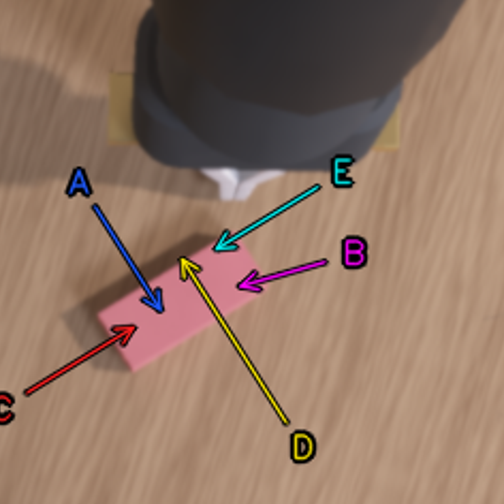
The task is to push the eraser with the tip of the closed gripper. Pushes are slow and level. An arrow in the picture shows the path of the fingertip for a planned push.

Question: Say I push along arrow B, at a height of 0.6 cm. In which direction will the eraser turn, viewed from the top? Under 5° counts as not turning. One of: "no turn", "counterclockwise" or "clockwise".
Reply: no turn
